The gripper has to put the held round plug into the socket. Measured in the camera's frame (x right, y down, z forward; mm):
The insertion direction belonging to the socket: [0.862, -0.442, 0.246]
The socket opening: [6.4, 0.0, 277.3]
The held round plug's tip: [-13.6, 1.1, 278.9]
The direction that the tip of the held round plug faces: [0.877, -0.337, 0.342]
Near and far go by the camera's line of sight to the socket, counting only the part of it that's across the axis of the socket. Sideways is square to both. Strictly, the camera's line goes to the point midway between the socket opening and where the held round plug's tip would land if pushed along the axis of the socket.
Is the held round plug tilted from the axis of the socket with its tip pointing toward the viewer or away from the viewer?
away
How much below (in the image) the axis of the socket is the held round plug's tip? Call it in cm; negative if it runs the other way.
-0.81
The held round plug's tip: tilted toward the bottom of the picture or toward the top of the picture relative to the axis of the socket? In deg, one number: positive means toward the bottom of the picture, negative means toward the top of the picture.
6
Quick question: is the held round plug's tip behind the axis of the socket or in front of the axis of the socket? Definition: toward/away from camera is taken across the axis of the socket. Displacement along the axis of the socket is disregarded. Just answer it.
behind
